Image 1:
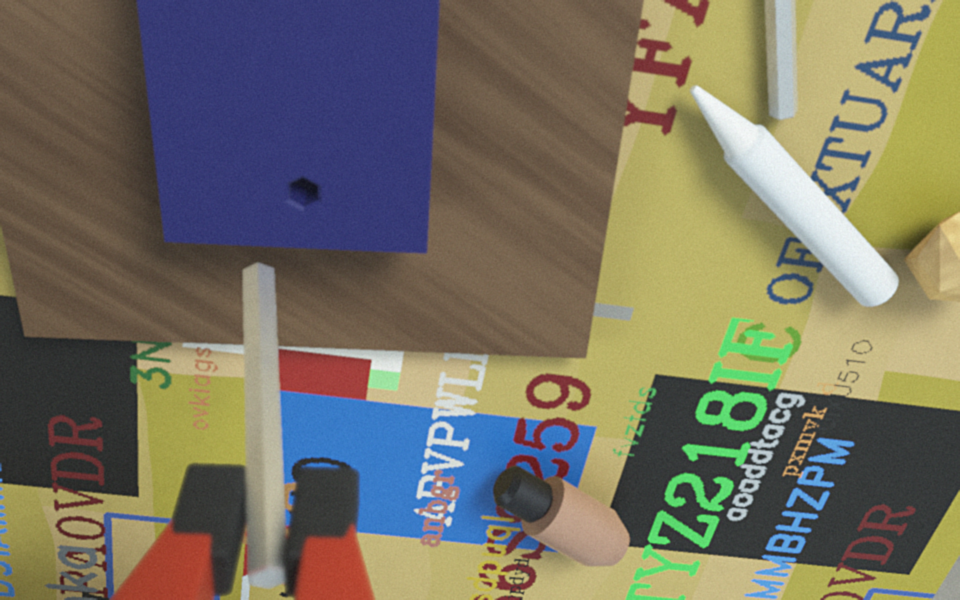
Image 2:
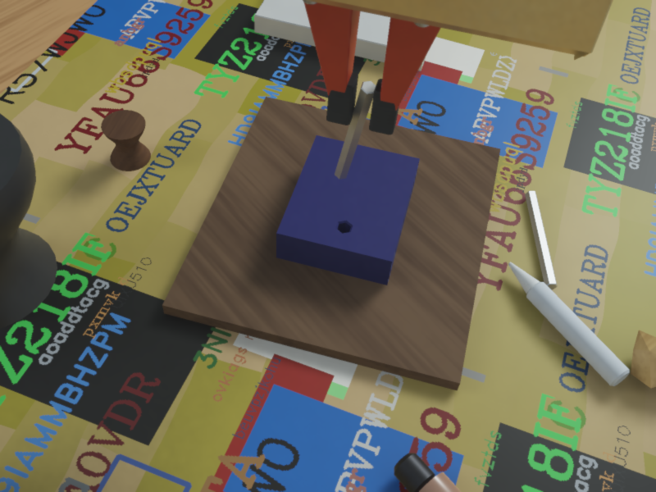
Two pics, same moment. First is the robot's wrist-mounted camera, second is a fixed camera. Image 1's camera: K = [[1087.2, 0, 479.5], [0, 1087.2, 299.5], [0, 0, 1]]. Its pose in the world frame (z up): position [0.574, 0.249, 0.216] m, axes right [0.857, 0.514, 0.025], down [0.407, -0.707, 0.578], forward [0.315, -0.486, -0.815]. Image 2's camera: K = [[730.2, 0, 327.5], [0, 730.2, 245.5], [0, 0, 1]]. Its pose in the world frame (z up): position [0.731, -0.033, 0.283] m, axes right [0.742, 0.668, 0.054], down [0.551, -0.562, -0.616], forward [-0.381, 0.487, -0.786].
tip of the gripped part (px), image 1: (258, 273)
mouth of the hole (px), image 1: (303, 193)
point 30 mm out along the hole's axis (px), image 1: (284, 278)
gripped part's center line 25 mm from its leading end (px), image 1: (262, 383)
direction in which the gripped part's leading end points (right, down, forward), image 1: [-0.16, -0.72, 0.68]
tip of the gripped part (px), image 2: (341, 173)
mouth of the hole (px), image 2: (344, 226)
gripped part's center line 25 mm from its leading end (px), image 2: (351, 141)
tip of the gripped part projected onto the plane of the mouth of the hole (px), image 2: (336, 221)
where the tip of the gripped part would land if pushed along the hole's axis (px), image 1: (281, 184)
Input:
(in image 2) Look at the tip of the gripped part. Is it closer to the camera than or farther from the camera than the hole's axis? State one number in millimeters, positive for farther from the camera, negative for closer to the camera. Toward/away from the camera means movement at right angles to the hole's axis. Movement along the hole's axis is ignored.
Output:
2.6
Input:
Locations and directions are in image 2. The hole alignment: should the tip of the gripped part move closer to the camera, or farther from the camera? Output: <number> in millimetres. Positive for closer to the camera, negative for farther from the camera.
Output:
2.6
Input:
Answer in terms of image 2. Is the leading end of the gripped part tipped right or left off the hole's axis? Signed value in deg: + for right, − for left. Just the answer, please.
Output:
-7
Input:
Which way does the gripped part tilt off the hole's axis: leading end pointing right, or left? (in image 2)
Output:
left
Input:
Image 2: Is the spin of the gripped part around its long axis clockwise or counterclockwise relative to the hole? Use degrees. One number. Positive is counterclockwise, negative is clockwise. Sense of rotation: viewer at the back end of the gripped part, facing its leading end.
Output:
0
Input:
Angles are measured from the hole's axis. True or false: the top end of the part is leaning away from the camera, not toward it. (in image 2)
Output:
False
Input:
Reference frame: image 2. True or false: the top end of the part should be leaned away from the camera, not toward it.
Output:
True
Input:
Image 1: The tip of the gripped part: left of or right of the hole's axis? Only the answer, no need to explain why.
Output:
left
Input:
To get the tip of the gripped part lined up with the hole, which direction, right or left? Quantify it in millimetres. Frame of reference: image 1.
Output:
4.6 mm right
